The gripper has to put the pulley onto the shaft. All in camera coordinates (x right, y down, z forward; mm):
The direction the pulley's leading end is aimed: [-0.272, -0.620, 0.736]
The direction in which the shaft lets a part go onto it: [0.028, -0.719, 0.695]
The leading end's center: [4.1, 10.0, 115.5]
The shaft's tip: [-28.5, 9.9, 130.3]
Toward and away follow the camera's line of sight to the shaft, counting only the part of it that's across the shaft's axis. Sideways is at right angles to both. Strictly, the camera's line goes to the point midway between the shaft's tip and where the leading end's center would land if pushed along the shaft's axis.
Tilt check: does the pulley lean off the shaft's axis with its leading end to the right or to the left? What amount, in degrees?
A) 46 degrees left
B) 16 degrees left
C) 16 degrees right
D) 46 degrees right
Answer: B
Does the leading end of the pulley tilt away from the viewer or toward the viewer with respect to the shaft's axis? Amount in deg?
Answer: 9 degrees away
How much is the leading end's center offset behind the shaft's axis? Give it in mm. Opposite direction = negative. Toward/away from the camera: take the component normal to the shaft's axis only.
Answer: -15
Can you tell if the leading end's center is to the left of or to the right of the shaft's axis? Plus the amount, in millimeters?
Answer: 31 mm right
